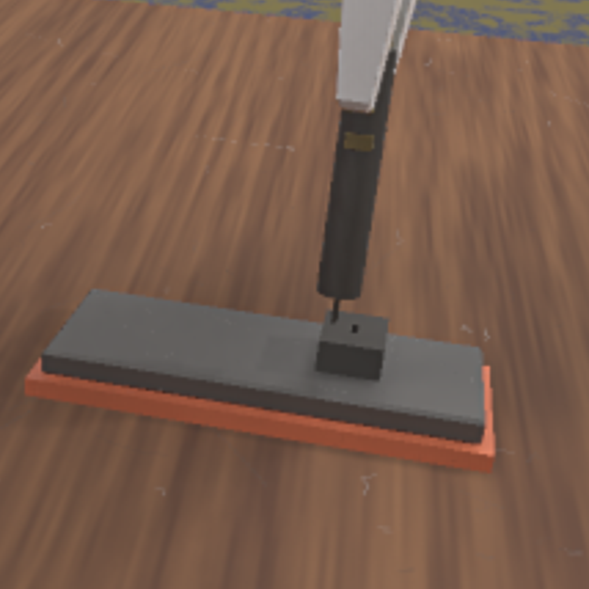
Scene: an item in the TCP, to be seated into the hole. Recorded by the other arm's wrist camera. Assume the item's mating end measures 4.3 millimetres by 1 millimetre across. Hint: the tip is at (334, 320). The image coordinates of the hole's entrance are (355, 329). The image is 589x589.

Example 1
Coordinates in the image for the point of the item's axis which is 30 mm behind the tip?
(358, 156)

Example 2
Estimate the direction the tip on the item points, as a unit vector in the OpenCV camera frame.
[-0.09, 0.92, 0.38]

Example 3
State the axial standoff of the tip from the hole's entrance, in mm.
5.0 mm

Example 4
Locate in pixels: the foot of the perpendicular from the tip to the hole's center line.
(358, 304)

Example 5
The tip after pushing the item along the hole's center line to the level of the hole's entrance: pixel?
(330, 345)

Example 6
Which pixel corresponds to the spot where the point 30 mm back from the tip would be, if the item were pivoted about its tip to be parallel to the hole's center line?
(357, 160)

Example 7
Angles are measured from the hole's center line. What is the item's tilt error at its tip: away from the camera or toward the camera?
The tip is off by 5° toward the camera.

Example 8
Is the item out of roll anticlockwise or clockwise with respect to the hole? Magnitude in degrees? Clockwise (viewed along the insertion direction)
Can't tell exactly from this view: probably between 45° clockwise and 9° anticlockwise. I'd look again from closer, or from another side.

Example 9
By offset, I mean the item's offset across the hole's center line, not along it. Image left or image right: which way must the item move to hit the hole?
Image right

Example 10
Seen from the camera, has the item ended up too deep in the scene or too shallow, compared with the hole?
Too shallow

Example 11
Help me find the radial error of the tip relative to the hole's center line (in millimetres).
9.9 mm
